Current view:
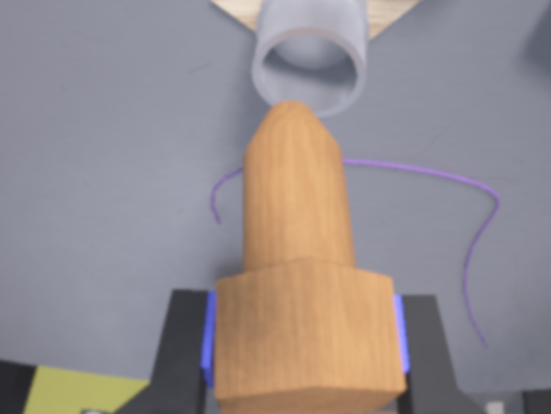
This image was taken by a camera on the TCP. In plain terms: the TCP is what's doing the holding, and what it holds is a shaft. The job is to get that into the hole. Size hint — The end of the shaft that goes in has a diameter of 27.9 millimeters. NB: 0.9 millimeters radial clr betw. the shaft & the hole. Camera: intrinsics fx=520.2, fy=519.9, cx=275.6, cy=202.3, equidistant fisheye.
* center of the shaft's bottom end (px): (289, 116)

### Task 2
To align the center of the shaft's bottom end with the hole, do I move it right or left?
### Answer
right

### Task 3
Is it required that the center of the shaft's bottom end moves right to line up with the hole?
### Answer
yes
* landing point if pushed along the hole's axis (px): (292, 92)

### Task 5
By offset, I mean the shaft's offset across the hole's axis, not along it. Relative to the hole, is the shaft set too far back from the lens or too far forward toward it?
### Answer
Too far back from the lens, 7 mm.

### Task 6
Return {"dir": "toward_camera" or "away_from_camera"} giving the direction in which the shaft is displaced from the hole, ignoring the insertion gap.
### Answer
{"dir": "away_from_camera"}

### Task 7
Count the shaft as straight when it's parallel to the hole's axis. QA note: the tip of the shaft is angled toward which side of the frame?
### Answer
Left

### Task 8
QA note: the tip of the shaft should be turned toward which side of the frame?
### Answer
Right
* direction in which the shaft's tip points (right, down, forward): [-0.03, -0.84, 0.54]
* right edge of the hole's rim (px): (356, 81)
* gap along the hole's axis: 12 mm

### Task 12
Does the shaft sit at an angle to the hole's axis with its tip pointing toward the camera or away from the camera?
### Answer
toward

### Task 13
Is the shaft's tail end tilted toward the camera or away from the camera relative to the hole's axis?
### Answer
away
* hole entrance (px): (308, 75)
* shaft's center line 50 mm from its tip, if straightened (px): (271, 256)
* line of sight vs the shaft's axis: 48°
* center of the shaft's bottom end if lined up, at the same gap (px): (306, 99)
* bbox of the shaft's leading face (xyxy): [267, 100, 312, 130]
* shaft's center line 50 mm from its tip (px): (299, 268)
